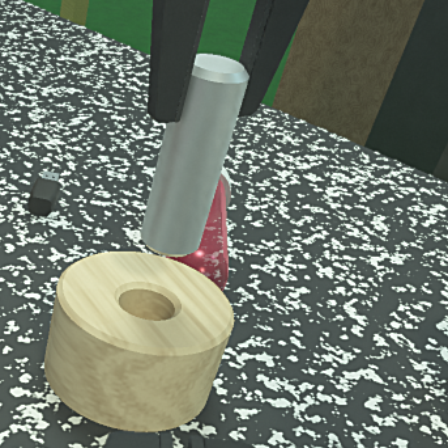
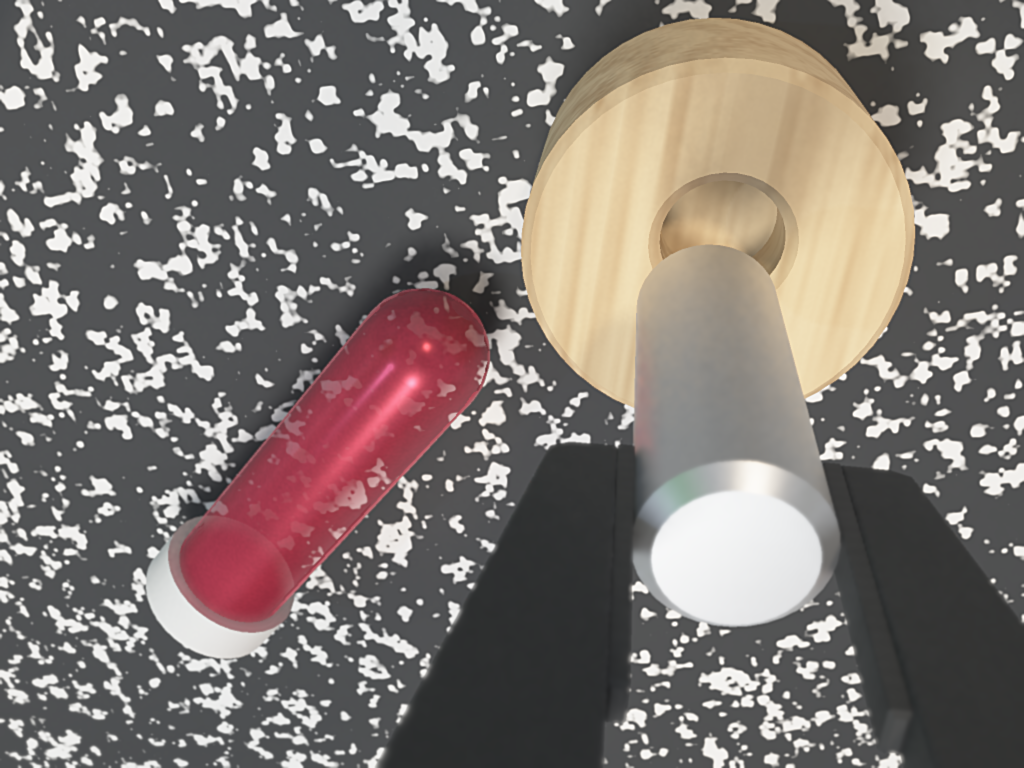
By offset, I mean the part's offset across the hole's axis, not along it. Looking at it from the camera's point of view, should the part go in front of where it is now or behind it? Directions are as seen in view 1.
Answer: front
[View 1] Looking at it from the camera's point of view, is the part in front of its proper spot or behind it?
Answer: behind
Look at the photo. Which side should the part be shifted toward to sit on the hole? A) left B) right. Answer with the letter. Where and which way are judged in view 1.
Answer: A
